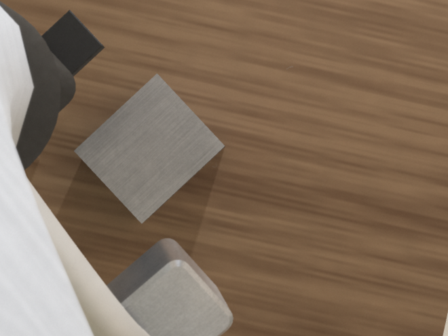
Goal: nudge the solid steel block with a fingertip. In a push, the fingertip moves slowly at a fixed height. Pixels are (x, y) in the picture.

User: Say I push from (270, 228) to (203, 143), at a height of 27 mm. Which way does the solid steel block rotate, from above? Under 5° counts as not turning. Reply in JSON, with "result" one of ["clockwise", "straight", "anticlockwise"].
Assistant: {"result": "anticlockwise"}
